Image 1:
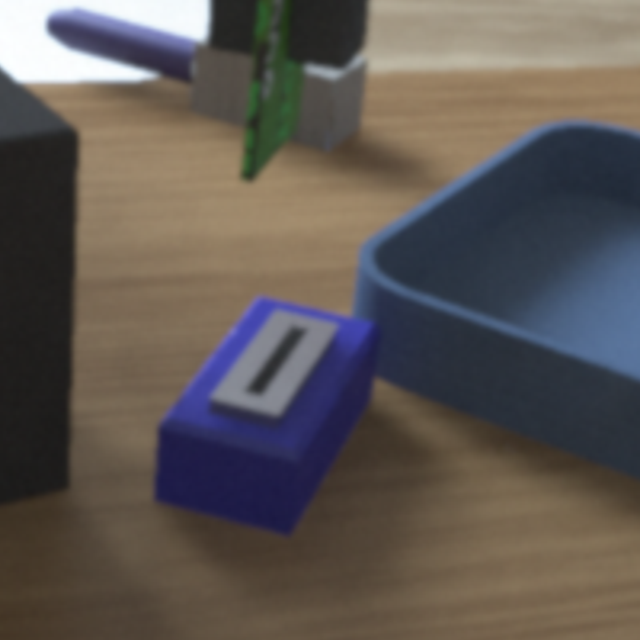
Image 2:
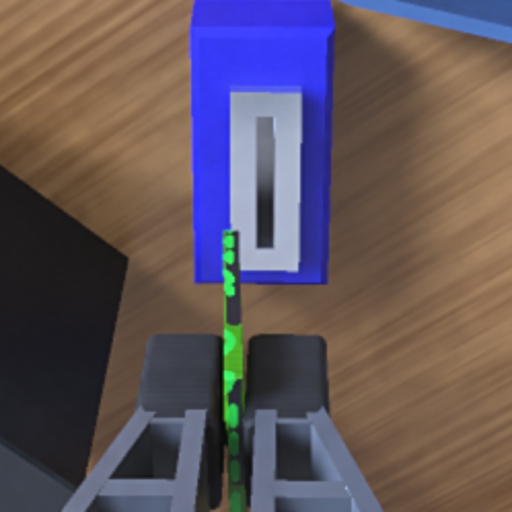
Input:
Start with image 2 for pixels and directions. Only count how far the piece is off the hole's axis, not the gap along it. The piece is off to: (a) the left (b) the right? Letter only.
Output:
a
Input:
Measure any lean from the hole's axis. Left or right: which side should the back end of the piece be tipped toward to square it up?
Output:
Left
